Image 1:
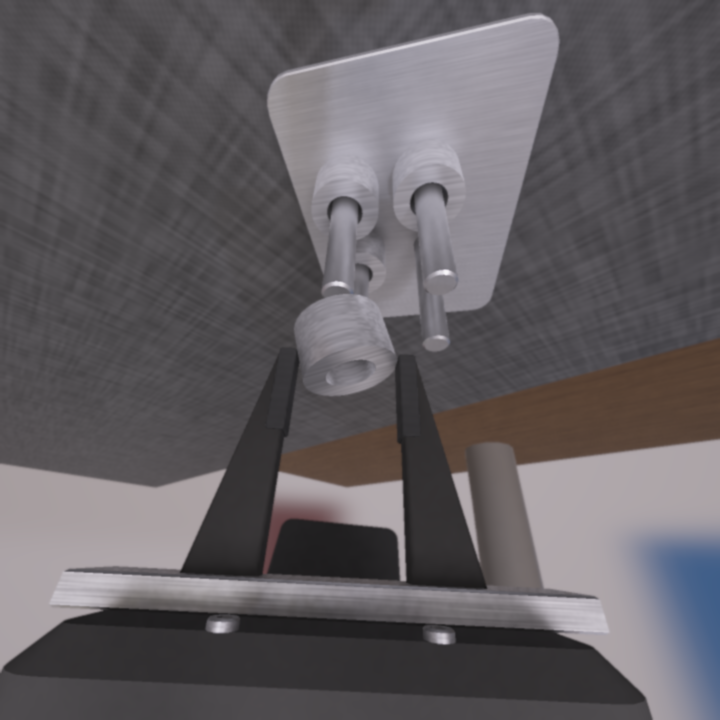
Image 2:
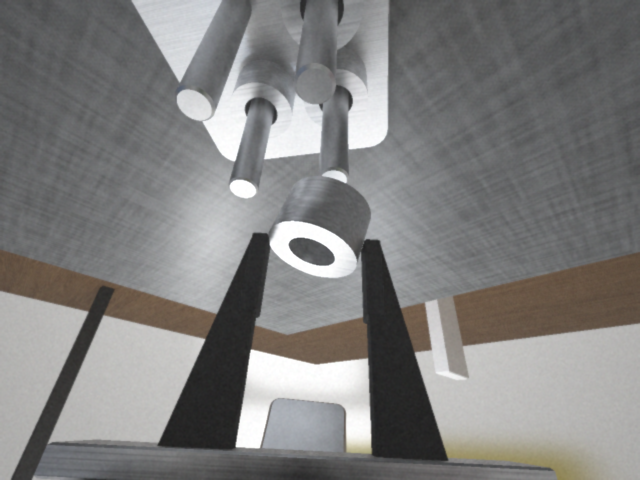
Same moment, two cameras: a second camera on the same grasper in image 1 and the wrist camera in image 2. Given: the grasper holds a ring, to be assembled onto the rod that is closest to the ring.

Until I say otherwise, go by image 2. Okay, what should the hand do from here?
Tilt the ring's back end 16 degrees to the right, pivoting on its leading end. Then push it straight on.
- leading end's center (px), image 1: (337,324)
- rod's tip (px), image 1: (337,295)
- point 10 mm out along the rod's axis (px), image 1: (335,316)
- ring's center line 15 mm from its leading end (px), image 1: (347,361)
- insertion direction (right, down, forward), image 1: [0.05, -0.85, 0.52]
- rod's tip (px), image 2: (333,180)
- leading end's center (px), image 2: (329,207)
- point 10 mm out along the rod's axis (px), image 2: (333,200)
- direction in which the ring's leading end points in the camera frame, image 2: [0.32, -0.80, 0.52]
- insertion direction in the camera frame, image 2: [0.05, -0.85, 0.52]
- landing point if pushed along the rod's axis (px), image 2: (330,180)
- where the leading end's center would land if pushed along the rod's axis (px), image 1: (340,295)

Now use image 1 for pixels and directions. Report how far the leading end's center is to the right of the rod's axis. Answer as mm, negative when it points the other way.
1.1

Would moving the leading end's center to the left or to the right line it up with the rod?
left
